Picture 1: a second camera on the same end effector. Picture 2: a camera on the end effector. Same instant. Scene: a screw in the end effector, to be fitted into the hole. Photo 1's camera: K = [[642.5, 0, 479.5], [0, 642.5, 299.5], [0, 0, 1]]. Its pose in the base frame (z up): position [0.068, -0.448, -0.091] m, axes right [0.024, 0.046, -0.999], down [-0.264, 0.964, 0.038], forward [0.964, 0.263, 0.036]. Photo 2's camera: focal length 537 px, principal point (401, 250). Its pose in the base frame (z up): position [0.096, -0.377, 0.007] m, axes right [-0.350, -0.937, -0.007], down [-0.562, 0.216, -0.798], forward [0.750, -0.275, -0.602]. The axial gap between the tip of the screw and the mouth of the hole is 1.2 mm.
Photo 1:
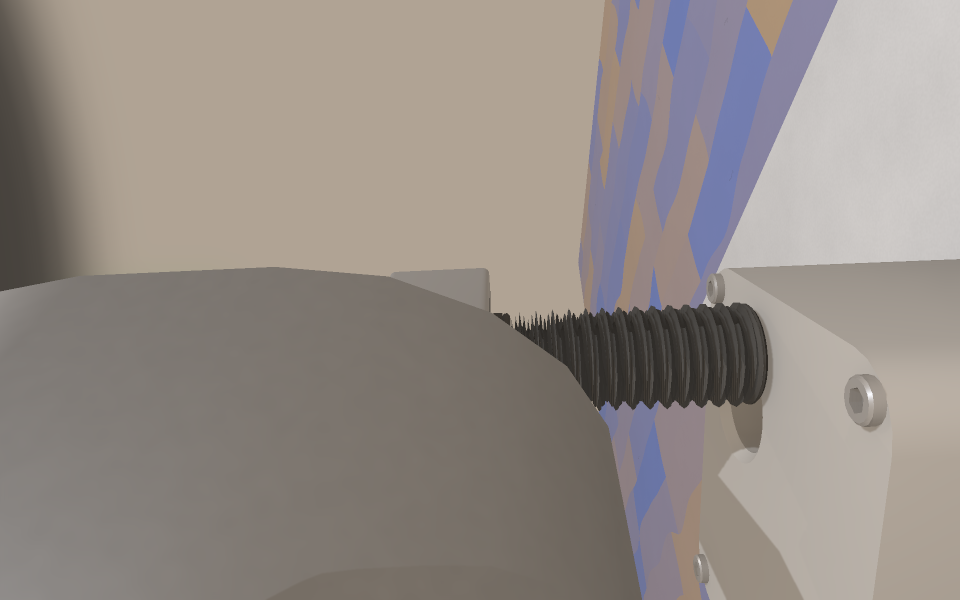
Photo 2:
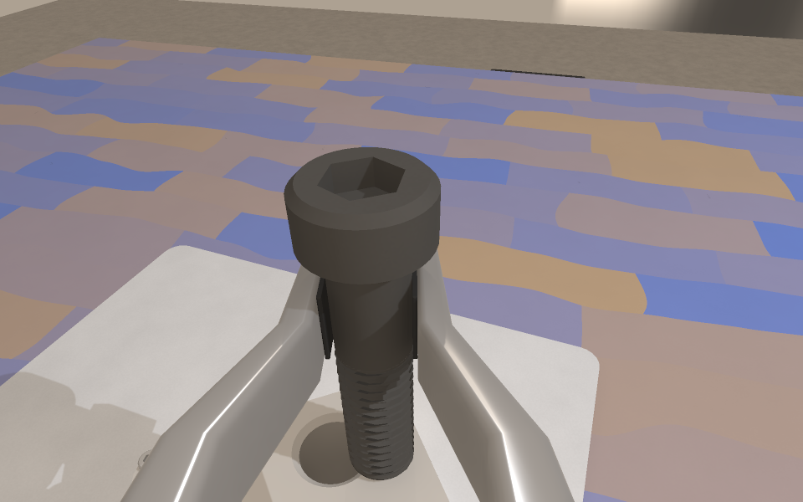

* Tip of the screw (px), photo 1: (749, 353)
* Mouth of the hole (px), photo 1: (738, 400)
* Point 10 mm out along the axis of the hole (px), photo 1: (689, 402)
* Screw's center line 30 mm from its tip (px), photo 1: (590, 359)
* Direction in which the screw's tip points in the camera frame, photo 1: [1.00, -0.04, -0.05]
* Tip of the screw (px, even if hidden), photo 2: (381, 451)
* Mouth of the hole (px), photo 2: (333, 447)
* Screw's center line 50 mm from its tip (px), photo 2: (373, 331)
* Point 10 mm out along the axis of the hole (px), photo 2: (330, 427)
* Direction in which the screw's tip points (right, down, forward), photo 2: [0.02, 0.80, 0.60]
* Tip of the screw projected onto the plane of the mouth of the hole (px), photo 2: (381, 453)
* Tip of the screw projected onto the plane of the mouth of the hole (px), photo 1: (755, 353)
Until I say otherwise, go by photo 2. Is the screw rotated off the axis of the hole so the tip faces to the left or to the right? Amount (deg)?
Right, 1°
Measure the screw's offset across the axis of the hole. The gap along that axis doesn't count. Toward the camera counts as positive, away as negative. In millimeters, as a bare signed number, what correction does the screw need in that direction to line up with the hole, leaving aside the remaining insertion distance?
-4
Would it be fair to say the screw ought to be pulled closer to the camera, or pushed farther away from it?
pushed
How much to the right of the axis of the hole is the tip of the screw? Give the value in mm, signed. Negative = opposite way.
14
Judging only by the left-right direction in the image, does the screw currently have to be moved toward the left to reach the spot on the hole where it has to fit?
Yes
